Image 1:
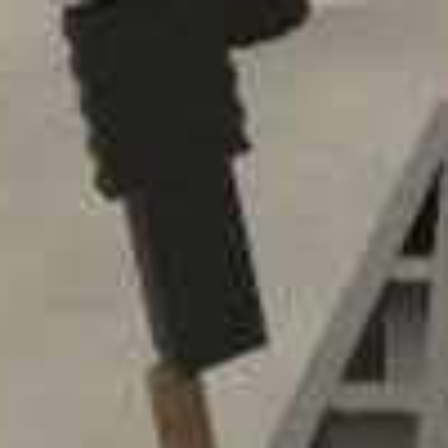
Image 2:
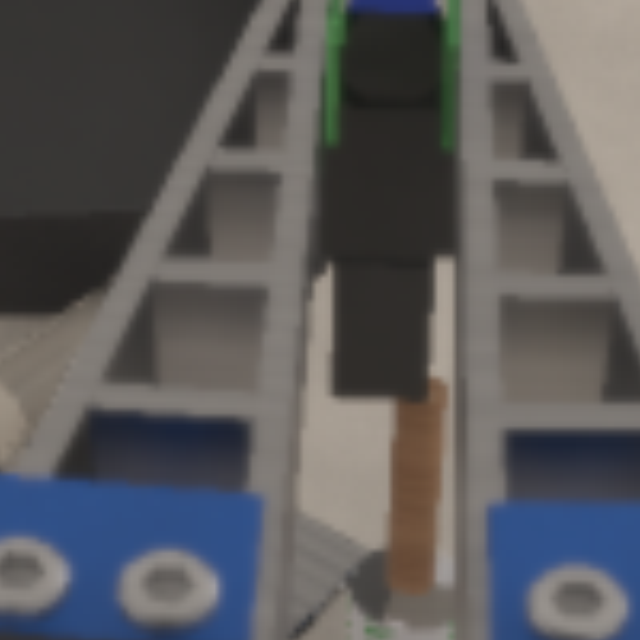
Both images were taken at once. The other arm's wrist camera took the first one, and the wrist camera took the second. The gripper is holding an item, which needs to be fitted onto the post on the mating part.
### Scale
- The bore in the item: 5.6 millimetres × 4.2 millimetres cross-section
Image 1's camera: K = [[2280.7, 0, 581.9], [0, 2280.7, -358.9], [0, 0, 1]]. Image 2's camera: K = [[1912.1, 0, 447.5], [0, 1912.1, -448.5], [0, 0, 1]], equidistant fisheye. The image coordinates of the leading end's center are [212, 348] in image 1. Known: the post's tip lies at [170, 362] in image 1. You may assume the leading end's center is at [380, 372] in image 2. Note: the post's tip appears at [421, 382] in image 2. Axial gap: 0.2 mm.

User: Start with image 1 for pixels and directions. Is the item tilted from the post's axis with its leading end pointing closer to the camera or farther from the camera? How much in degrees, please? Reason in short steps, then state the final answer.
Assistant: If it were straight, the item would be seen about 62° from end-on
It's seen about 63° from end-on
Its rear end leans 63 - 62 = 1° farther from the camera, so its leading end points closer to the camera
Final answer: Closer, 1°

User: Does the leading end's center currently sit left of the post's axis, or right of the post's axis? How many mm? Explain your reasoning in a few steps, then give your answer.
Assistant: Leading end at [212, 348], post at [170, 362]
Gap along the axis ≈ 0.2 mm
Pushed straight on, it lands at [212, 350]
Its miss has a component of 43.5 px right
Scale that way ≈ 10.69 px/mm
Offset = 43.5 / 10.69 = 4.1 mm
Final answer: Right, 4.1 mm

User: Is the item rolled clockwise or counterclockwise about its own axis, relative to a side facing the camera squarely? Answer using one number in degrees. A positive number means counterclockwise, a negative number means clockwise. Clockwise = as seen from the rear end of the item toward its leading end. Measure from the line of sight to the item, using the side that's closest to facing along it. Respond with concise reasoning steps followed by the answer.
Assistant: Across its leading end, its midline runs from [166, 366] to [256, 330]
Square to the camera, that would run from [164, 361] to [259, 335]
So it's rolled about 14° counterclockwise
Final answer: 14

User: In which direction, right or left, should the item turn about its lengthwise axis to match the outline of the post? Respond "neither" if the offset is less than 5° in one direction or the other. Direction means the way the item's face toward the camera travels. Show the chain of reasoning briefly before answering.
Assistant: Across its leading end, its midline runs from [166, 366] to [256, 330]
Matched to the post, that would run from [164, 361] to [259, 335]
So it's rolled about 13° right
Final answer: Left
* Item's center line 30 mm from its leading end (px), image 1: [151, 59]
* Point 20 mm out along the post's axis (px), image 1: [131, 172]
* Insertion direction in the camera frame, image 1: [0.14, 0.96, 0.23]
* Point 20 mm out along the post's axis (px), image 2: [429, 235]
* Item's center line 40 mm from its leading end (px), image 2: [391, 60]
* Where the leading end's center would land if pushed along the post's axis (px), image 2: [380, 374]
